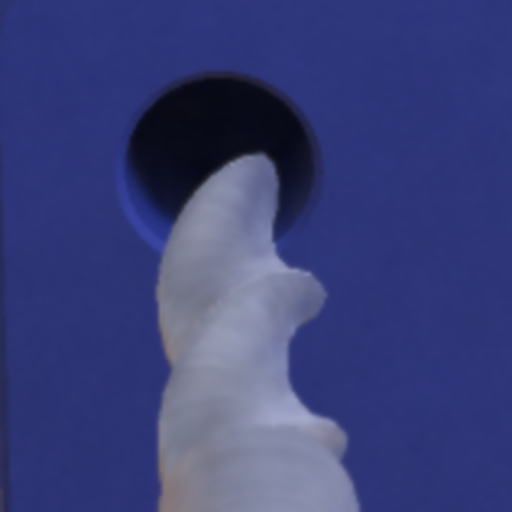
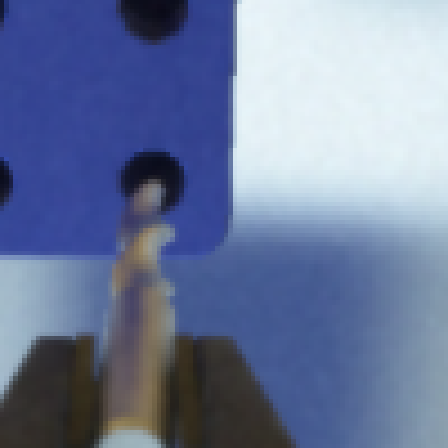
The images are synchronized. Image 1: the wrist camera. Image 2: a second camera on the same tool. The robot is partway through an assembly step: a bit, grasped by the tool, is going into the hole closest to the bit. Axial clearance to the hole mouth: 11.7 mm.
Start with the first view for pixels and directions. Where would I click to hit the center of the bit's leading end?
[235, 225]
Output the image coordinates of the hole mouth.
[219, 171]
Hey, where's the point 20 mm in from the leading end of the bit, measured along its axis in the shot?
[244, 338]
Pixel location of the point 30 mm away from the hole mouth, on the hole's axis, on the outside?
[216, 340]
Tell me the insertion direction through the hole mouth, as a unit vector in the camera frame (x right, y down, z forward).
[-0.01, -0.34, 0.94]
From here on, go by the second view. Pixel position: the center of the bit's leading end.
[148, 204]
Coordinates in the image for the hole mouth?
[153, 181]
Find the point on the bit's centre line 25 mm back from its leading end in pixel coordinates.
[144, 260]
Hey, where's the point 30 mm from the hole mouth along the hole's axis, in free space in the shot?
[154, 239]
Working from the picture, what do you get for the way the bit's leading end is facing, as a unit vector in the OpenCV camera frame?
[0.03, -0.37, 0.93]
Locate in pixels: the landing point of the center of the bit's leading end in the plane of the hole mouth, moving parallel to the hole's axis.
[148, 183]
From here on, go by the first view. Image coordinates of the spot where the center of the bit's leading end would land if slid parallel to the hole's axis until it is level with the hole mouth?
[235, 166]
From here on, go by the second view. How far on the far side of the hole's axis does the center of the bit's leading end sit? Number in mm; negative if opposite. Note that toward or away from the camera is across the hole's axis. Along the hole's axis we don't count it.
0.3
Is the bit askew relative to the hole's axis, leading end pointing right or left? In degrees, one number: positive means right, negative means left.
1
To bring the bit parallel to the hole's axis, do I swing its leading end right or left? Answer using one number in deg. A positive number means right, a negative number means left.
-1
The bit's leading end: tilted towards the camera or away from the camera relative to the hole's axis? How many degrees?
1° towards
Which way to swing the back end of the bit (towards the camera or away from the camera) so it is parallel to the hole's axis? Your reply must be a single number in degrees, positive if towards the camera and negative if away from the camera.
1
